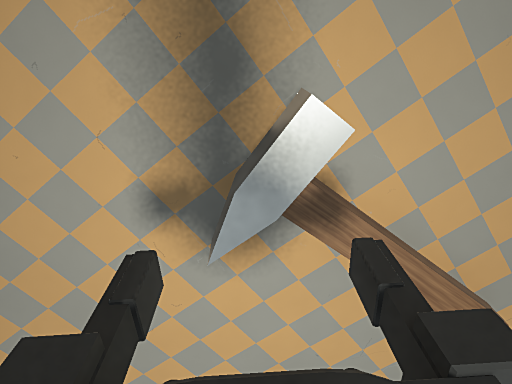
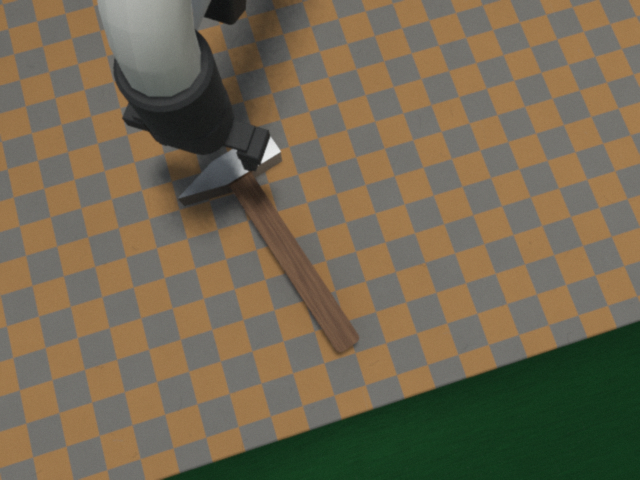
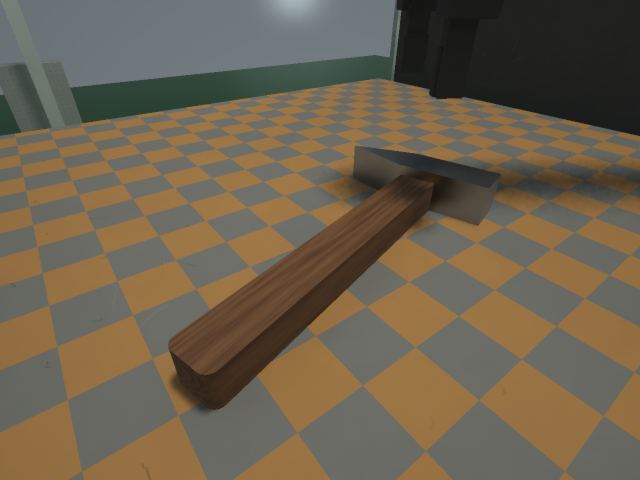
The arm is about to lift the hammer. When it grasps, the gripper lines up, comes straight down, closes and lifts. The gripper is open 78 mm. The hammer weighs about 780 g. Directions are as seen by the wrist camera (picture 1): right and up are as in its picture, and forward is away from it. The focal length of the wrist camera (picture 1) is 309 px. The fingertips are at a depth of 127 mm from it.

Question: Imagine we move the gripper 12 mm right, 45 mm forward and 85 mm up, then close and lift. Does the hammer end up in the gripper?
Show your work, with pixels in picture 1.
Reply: Open fingertips: (207, 95) and (348, 87)
Their height above the table: 14 mm
Way in: clear.
The fingers overlap it by 17 mm from their tips.
They meet a corner or a slope.
That's too steep for friction to hold.
Answer: No.

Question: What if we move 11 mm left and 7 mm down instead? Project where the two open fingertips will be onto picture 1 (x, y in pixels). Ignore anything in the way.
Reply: (132, 286) and (322, 275)

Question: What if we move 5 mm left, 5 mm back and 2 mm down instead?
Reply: (144, 276) and (341, 265)

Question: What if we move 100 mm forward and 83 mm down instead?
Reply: (202, 348) and (308, 341)

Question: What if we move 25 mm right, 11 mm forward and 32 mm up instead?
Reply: (224, 190) and (398, 181)

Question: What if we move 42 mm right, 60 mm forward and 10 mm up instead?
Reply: (261, 228) and (390, 220)
